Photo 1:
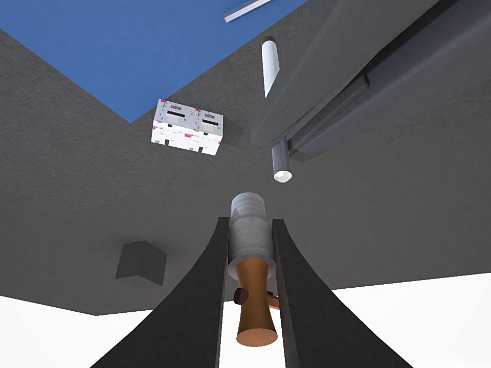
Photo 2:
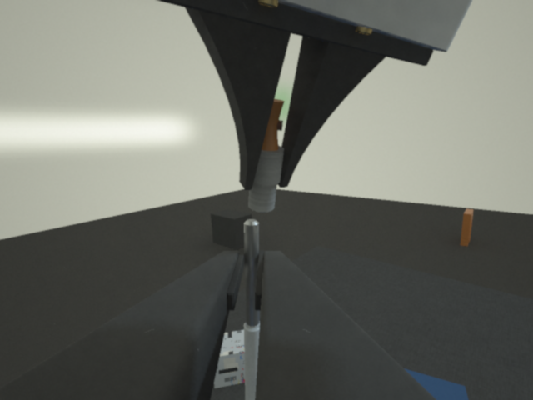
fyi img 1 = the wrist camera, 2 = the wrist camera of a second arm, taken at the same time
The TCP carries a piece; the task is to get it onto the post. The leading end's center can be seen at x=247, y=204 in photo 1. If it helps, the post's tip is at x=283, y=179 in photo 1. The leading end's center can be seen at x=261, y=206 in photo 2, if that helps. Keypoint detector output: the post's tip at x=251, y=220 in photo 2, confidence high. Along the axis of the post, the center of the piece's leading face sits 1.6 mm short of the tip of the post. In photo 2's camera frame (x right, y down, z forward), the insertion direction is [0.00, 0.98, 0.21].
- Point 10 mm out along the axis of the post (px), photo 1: x=285, y=204
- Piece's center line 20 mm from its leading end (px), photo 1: x=250, y=247
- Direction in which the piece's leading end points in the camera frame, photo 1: [-0.04, -0.61, 0.79]
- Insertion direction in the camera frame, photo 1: [0.00, -0.80, 0.60]
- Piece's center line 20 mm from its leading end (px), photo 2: x=265, y=164
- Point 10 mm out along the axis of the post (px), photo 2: x=251, y=195
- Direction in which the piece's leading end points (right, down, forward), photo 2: [-0.10, 0.89, 0.45]
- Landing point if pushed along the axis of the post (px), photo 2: x=261, y=209
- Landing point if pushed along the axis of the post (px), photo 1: x=247, y=200

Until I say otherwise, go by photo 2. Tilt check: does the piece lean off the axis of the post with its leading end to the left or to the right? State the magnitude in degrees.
5° left

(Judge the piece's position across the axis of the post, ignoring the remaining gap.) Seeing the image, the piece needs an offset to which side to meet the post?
The left

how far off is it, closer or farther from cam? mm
farther, 16.9 mm

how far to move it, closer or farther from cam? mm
closer, 16.9 mm

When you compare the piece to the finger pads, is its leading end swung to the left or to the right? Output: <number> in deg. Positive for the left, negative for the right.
-3

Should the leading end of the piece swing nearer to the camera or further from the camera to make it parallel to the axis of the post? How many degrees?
15° nearer

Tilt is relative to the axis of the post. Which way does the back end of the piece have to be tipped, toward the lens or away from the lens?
Away from the lens

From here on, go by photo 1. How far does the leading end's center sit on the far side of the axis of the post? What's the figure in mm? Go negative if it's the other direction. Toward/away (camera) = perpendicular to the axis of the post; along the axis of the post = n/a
11.9

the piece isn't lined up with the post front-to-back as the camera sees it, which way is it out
back, away from the camera

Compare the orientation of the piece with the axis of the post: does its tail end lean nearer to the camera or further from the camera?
Nearer

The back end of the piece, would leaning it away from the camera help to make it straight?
Yes
